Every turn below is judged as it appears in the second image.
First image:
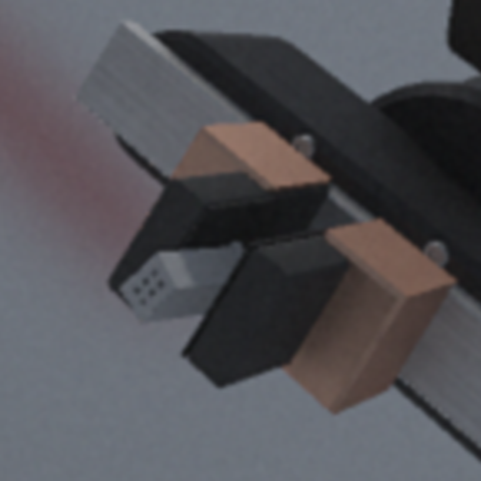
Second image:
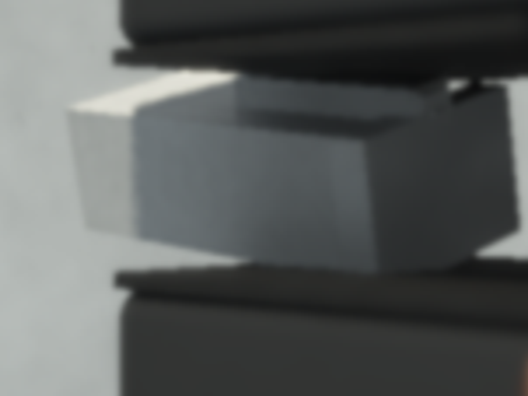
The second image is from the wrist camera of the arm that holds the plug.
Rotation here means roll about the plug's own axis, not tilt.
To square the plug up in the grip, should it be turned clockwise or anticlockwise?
clockwise
